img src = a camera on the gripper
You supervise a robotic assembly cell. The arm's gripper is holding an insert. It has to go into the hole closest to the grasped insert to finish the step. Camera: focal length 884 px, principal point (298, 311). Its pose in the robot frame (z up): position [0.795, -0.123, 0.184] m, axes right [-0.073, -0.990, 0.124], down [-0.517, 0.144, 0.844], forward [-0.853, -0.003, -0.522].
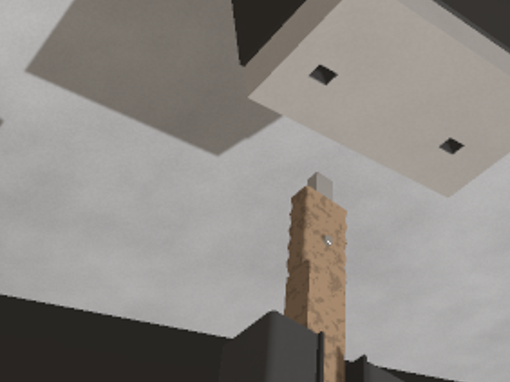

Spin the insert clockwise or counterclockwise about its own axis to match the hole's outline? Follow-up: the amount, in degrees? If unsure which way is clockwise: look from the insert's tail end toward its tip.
Unclear from this view: somewhere between 20.0 degrees clockwise and 9.0 degrees counterclockwise. I'd look again from closer, or from another side.

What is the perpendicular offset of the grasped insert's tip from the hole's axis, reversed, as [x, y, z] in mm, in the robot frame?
[3.8, -3.9, 0.0]

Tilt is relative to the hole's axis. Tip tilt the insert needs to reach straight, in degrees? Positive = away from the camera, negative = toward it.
-9.0°

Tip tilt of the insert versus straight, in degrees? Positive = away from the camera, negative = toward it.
+9.0°

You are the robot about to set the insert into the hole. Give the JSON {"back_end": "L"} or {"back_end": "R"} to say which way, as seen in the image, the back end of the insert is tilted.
{"back_end": "L"}

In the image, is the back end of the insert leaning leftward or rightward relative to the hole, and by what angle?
Leftward, 8.3°

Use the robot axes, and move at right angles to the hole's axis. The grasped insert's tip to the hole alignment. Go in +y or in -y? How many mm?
-y, 3.9 mm

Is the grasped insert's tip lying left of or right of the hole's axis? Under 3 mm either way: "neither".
Left

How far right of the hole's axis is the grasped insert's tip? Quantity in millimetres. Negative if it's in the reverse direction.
-4.2

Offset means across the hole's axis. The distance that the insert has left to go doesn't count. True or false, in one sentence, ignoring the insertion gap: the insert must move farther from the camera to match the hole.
False, it must not move farther from the camera.

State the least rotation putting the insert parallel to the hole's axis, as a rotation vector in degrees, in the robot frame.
[9, -8, 0]

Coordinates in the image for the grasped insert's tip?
(320, 180)

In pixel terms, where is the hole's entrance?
(323, 75)

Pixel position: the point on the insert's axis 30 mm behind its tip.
(315, 305)

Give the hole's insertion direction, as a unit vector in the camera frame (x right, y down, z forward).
[-0.12, -0.84, 0.52]

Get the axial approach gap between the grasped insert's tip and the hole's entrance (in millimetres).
22.6 mm

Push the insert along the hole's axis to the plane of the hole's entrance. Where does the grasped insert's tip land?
(304, 92)
